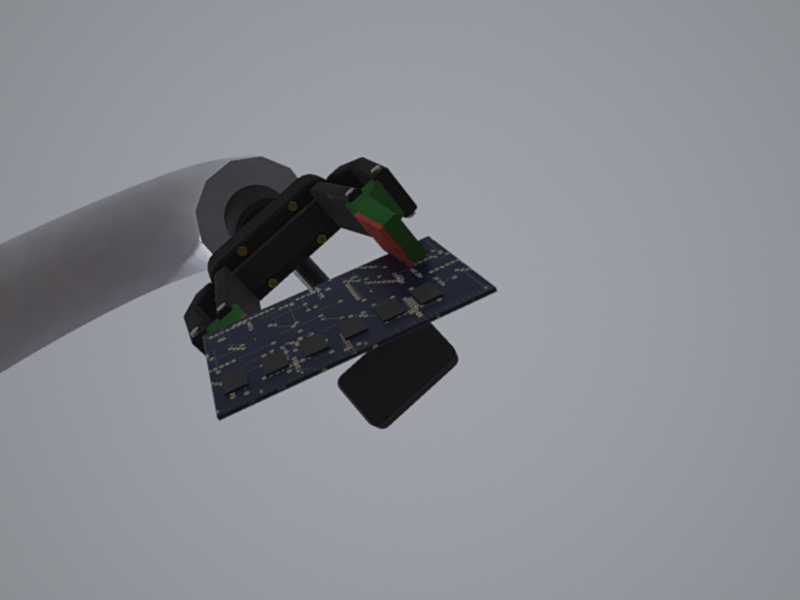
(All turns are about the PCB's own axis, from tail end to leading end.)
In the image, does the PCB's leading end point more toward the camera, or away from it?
Toward
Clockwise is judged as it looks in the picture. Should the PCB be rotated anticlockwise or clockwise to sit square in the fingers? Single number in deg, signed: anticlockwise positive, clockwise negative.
18
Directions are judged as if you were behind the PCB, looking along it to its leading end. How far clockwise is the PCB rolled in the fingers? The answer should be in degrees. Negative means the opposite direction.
-18
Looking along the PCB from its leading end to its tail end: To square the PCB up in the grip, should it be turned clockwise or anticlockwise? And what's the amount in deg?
Anticlockwise, 18°
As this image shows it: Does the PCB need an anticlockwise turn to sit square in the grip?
Yes
